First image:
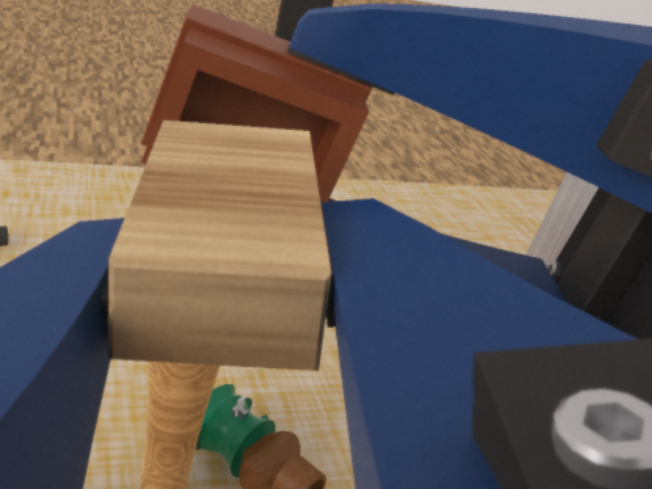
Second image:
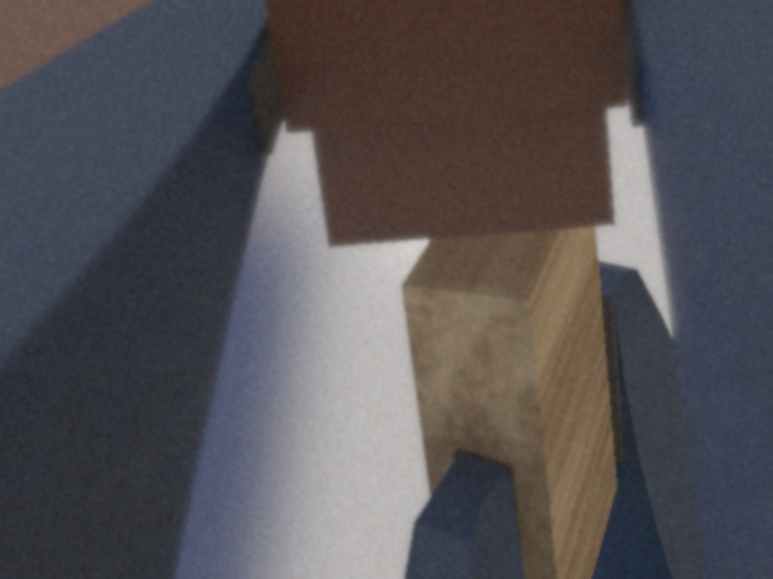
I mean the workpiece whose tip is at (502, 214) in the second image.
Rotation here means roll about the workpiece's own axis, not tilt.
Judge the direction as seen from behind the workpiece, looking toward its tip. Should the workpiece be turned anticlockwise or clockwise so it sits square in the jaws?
Anticlockwise
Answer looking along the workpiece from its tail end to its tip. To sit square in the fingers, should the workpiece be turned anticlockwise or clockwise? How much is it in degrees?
Anticlockwise, 9.4 degrees
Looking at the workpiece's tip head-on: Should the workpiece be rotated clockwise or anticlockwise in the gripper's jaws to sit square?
Clockwise
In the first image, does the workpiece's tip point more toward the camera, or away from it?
Away
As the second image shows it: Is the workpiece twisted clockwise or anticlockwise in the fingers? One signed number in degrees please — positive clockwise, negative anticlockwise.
-9.4
